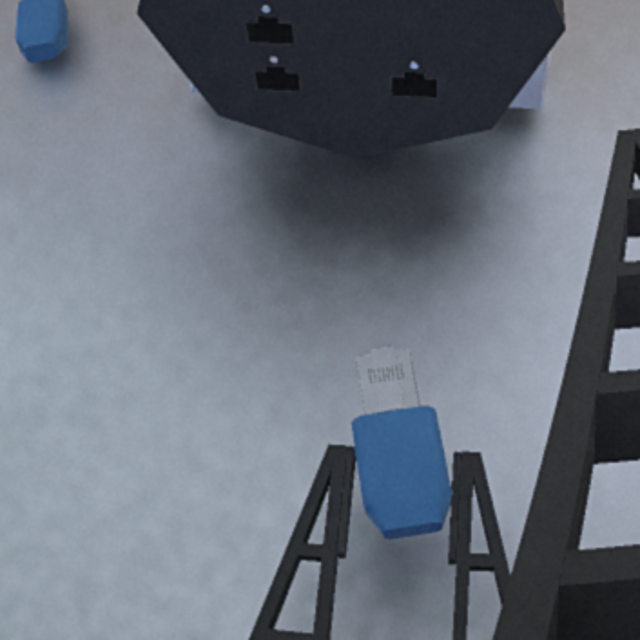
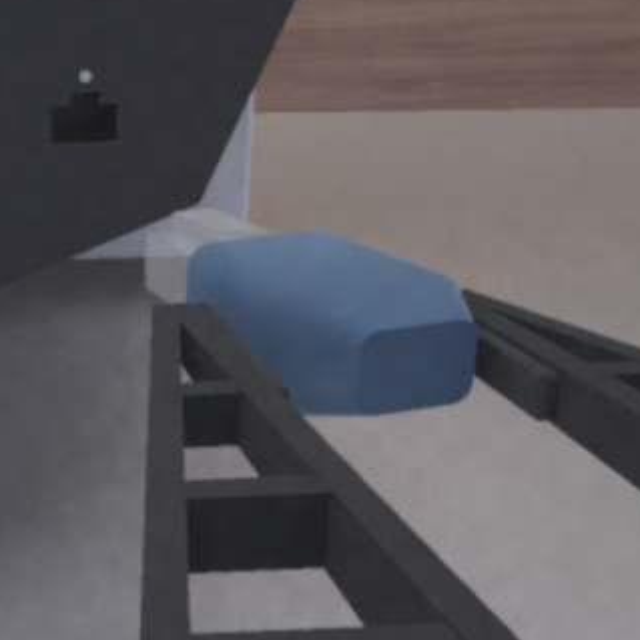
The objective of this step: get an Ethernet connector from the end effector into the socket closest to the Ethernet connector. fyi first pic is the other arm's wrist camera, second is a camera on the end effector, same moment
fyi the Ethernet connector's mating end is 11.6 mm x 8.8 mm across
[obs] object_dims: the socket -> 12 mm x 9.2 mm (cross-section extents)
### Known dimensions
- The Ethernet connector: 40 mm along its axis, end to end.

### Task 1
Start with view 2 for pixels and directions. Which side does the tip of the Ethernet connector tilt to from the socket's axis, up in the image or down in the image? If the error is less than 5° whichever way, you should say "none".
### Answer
none

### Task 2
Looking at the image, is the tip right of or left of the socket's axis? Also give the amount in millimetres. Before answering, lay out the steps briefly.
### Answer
Tip at (190, 254), socket at (84, 123)
Gap along the axis ≈ 77.9 mm
Pushed straight in, it lands at (74, 142)
Its miss has a component of 8.6 px left
Scale that way ≈ 5.52 px/mm
Offset = 8.6 / 5.52 = 1.6 mm
=> 1.6 mm left

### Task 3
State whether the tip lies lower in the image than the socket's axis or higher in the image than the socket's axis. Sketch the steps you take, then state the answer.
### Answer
Tip at (190, 254), socket at (84, 123)
Gap along the axis ≈ 77.9 mm
Pushed straight in, it lands at (74, 142)
Its miss has a component of 18.9 px down in the image
Scale that way ≈ 5.46 px/mm
Offset = 18.9 / 5.46 = 3.5 mm
=> lower

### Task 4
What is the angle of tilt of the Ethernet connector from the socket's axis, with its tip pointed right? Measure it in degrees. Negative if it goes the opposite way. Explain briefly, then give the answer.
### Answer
Tip at (190, 254)
30 mm back along its center line: (347, 333)
If it were straight, that would be at (277, 339)
The difference has a component of 72.6 px right
At about 10.73 px/mm, that's 72.6 / 10.73 = 6.8 mm
Its tail end leans asin(6.8 / 30) = 13° that way, so its tip points left
=> -13
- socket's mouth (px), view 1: (414, 87)
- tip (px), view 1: (383, 358)
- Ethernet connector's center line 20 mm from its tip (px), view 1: (397, 442)
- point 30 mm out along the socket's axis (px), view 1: (406, 176)
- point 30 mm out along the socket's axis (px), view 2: (119, 153)
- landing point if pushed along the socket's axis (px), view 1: (408, 95)

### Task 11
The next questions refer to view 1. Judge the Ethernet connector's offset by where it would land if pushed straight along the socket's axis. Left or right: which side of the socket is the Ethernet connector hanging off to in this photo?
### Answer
left

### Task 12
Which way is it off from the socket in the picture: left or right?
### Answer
Left
